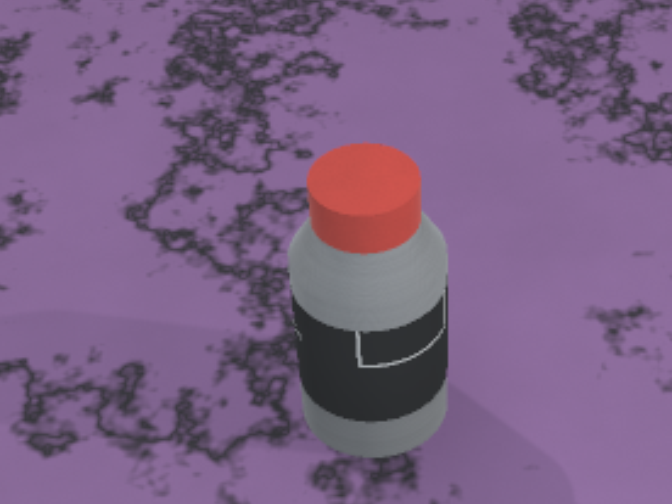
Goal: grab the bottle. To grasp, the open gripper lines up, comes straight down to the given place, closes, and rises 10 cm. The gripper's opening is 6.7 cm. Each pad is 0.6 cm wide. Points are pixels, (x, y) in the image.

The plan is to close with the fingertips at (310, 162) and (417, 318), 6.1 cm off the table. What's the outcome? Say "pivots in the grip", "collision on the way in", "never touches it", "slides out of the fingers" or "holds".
holds
